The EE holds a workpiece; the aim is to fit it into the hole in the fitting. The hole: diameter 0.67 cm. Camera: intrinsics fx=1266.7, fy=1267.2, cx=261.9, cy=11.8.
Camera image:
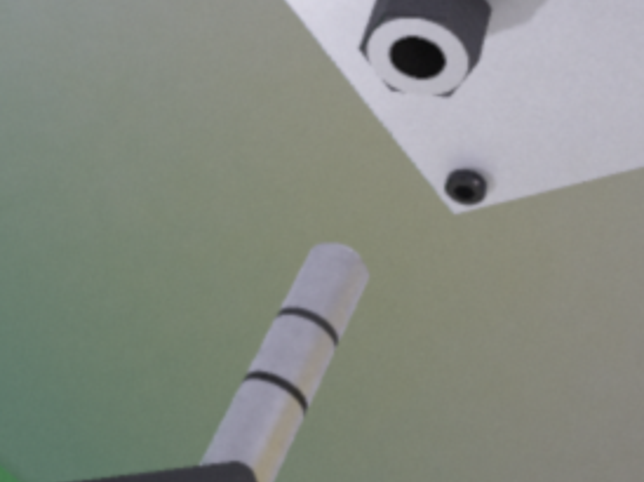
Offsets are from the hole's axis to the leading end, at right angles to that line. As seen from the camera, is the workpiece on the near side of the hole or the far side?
far
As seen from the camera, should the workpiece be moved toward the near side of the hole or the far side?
near
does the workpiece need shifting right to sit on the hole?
yes
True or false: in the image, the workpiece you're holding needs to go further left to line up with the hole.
False
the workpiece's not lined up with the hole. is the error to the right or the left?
to the left
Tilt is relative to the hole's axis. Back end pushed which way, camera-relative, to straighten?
Toward the camera.
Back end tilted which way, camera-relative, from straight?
Away from the camera.
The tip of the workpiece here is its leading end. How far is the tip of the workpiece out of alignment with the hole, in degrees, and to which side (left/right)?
8 degrees, right
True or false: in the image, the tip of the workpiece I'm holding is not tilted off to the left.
True
